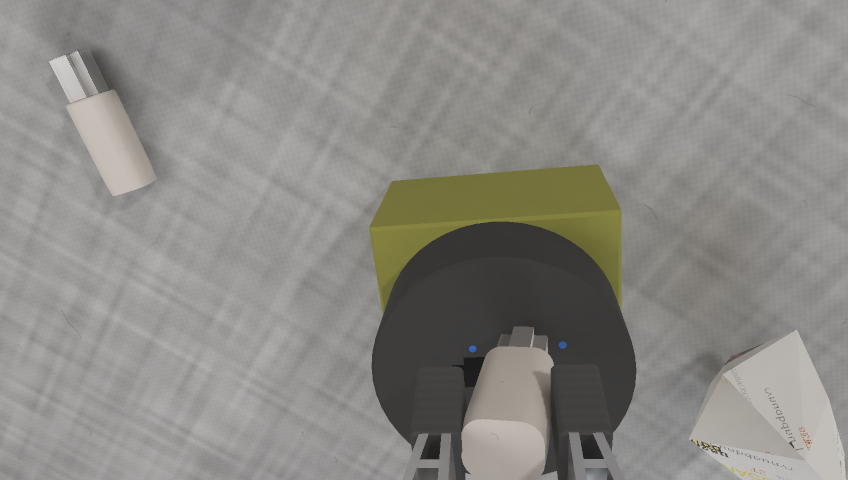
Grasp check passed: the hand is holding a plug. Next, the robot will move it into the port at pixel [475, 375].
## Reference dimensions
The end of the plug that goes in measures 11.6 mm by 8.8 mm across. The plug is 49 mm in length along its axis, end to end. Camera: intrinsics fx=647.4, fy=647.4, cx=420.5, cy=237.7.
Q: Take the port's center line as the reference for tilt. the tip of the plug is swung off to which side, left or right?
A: right
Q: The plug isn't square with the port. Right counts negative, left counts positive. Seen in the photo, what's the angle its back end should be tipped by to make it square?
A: -7°
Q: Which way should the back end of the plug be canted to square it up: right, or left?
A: It should be canted right.
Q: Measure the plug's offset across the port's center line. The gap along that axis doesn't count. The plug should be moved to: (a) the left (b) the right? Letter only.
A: a
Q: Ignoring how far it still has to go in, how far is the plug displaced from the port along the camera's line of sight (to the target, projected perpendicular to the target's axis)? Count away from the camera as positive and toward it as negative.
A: -11 mm
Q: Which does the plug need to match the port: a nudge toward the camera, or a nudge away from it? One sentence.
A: It needs a nudge away from the camera.
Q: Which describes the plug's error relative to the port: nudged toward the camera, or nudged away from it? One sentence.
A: It's nudged toward the camera.
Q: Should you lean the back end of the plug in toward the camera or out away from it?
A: away
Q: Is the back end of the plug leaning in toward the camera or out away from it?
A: toward
